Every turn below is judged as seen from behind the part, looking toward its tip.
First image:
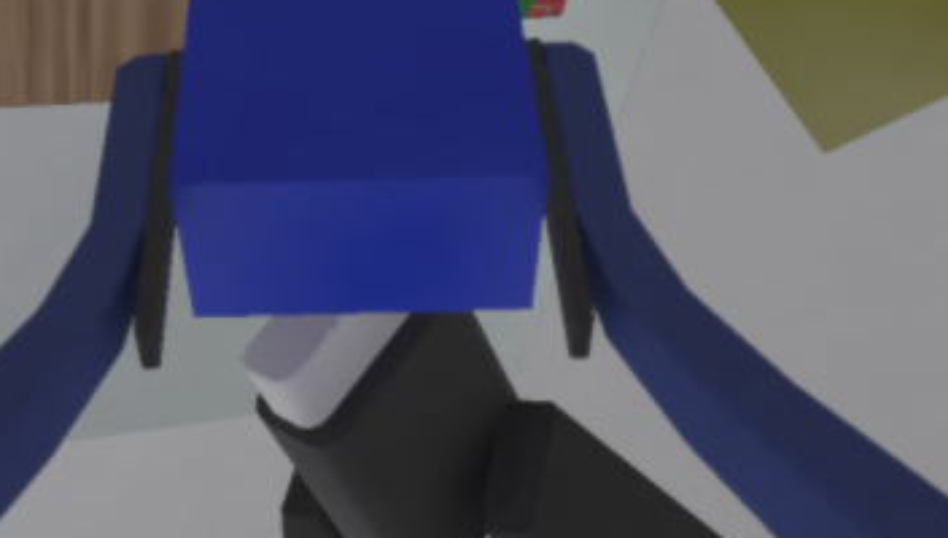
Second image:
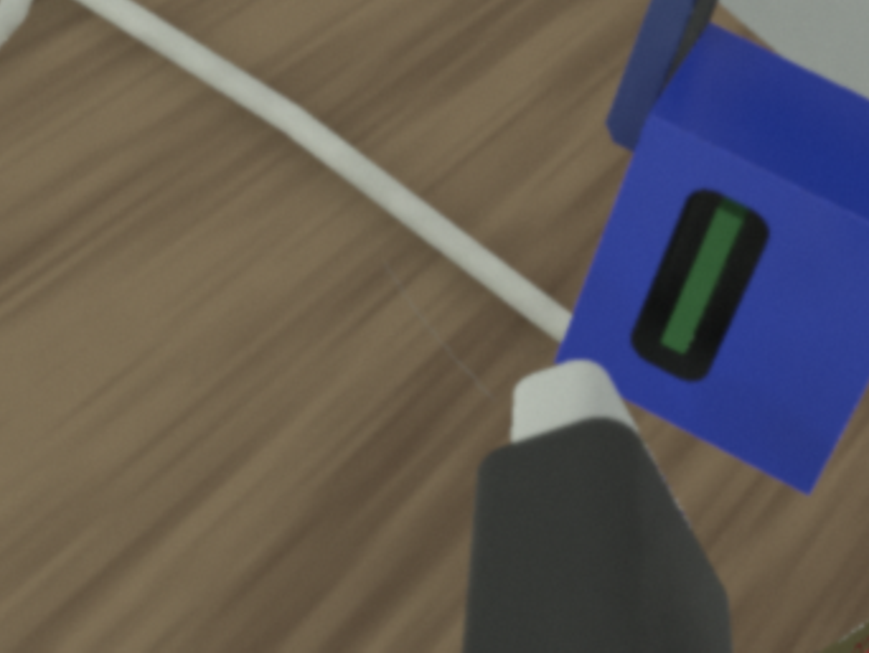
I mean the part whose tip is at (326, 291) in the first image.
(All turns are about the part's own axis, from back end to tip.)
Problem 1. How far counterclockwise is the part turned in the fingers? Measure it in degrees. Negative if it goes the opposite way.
23

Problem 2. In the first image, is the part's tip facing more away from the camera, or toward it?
Toward
